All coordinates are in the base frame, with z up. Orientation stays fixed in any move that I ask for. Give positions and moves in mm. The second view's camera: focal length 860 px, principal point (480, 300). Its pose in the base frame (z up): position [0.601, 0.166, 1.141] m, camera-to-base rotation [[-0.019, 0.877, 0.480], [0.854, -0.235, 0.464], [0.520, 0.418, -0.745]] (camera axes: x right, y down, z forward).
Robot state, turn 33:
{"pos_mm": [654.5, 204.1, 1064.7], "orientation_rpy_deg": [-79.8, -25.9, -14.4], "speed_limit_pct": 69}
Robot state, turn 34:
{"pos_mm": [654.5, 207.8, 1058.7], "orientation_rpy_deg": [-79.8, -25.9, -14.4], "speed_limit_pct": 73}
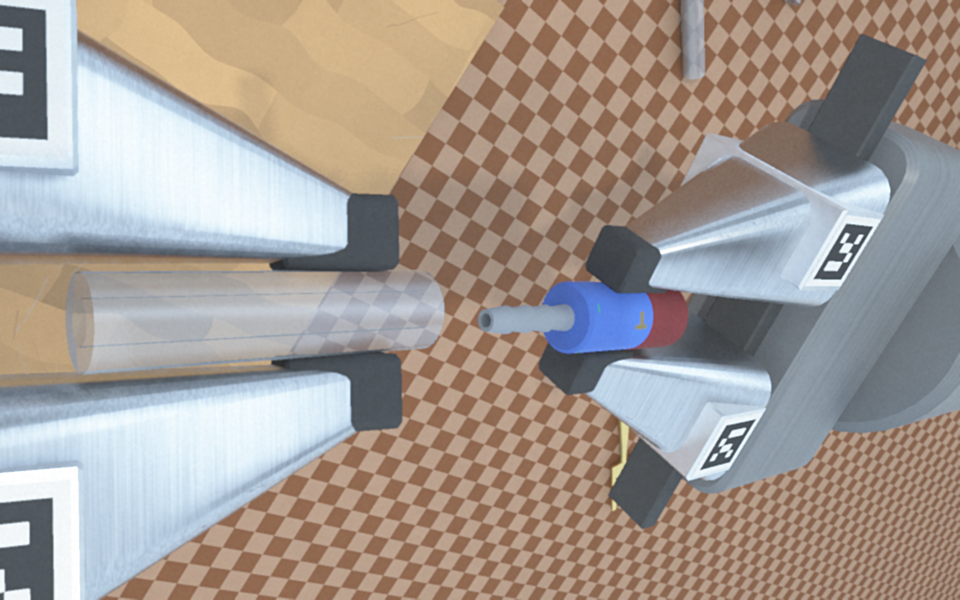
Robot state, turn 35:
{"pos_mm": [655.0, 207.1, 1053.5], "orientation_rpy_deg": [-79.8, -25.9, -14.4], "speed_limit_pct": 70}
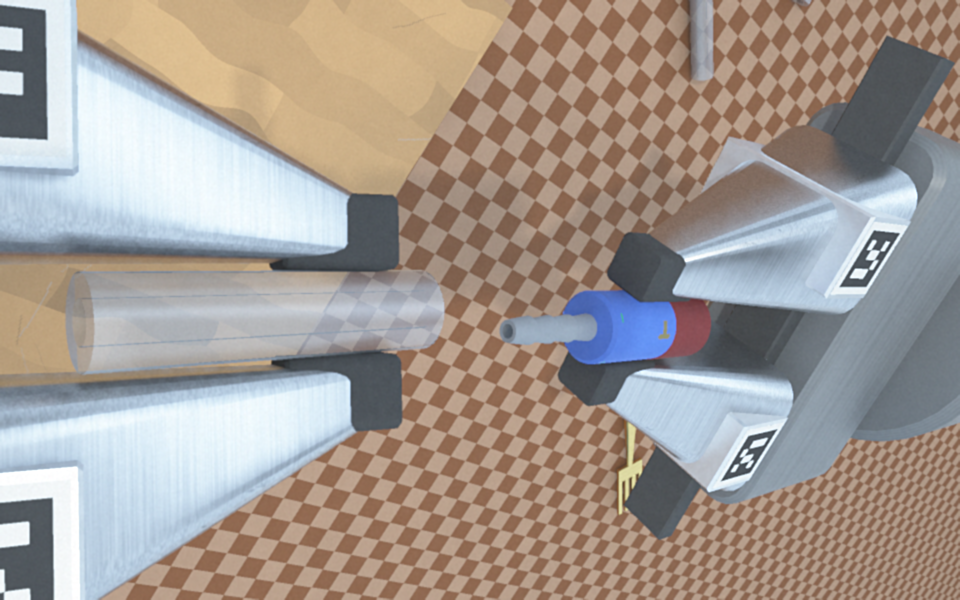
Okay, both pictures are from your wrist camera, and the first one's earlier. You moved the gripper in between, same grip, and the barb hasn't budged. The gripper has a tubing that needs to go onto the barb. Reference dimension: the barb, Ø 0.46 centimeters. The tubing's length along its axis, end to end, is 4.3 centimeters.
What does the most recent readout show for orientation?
[-79.8, -25.9, -14.4]

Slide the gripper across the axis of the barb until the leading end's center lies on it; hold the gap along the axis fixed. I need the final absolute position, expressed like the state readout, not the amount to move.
[659.8, 205.3, 1051.4]

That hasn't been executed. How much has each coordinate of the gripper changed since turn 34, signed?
[0.5, -0.7, -5.2]
